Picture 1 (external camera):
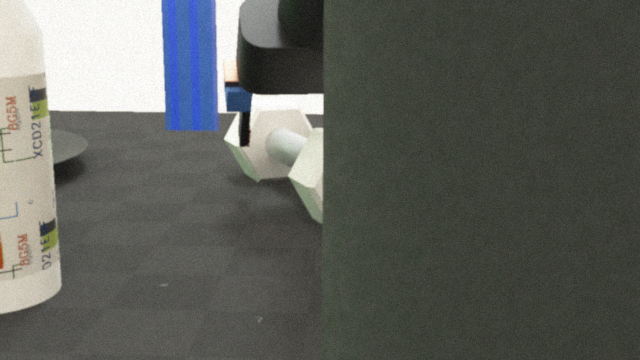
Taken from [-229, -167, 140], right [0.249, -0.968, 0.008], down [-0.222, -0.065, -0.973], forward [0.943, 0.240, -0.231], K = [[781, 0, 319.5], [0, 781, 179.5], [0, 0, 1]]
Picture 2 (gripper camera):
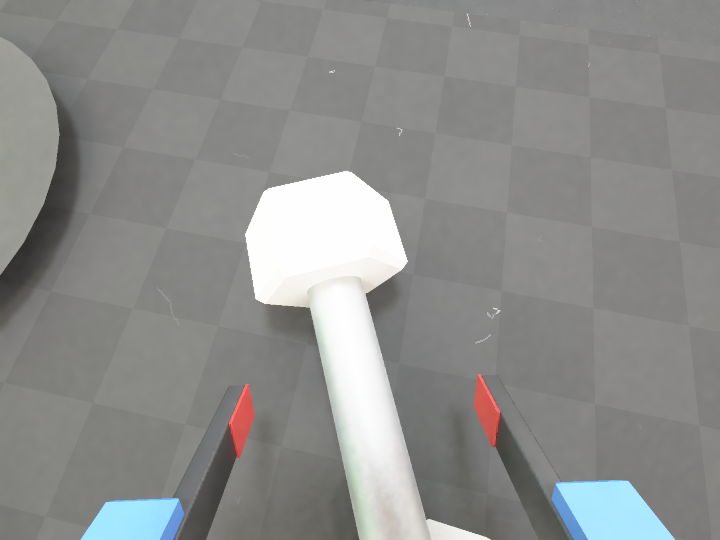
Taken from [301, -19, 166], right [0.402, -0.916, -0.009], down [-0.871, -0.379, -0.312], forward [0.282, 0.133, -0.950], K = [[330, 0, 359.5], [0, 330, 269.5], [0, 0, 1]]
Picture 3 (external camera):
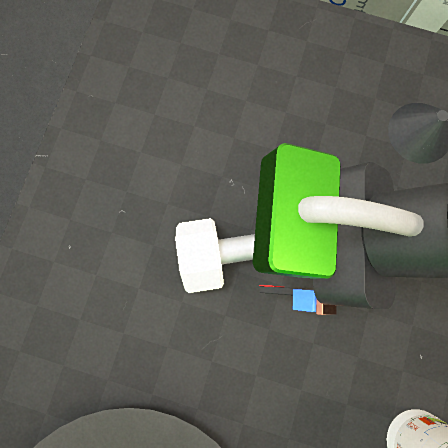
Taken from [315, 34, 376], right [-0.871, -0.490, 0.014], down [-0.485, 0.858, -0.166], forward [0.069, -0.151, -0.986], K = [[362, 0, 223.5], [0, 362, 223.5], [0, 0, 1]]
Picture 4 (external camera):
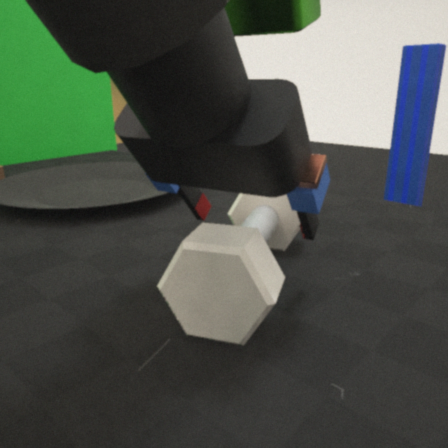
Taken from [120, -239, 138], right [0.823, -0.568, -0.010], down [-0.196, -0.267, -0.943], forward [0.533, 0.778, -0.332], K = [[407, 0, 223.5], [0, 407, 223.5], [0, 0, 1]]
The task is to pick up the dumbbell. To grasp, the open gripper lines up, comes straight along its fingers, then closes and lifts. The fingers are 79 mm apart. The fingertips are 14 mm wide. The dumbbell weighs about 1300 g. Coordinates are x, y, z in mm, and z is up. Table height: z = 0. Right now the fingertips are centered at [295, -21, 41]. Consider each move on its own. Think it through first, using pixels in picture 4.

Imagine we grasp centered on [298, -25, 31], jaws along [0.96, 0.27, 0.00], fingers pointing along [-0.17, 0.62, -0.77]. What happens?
Open fingertips: [224, 251] and [288, 221]
Their height above the table: 31 mm
Way in: a finger hits the dumbbell at [238, 247].
Answer: A finger hits the dumbbell on the way in.

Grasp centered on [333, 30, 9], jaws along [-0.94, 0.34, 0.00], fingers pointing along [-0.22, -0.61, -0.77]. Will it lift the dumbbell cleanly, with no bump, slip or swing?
Open fingertips: [208, 237] and [291, 228]
Their height above the table: 9 mm
Way in: a finger hits the dumbbell at [292, 219].
Answer: No
